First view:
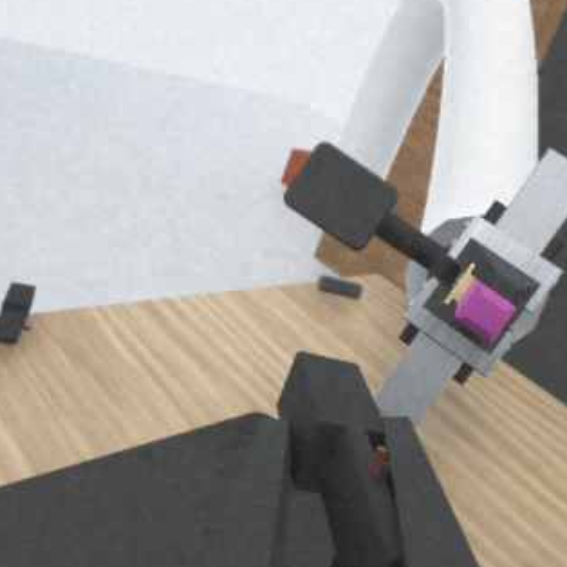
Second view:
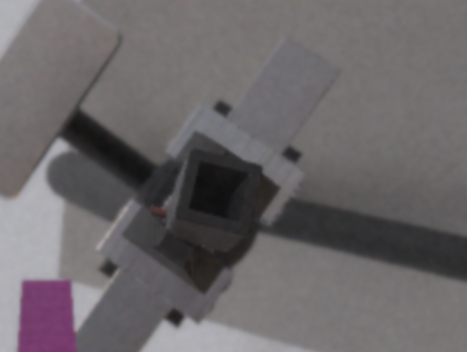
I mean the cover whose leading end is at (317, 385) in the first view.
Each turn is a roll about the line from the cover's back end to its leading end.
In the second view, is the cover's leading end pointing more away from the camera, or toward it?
Toward

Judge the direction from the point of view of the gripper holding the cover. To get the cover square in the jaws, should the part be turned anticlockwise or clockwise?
Anticlockwise

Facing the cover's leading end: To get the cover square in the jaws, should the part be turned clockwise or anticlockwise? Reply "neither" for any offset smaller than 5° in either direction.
Clockwise

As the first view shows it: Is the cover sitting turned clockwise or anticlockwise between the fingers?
Clockwise
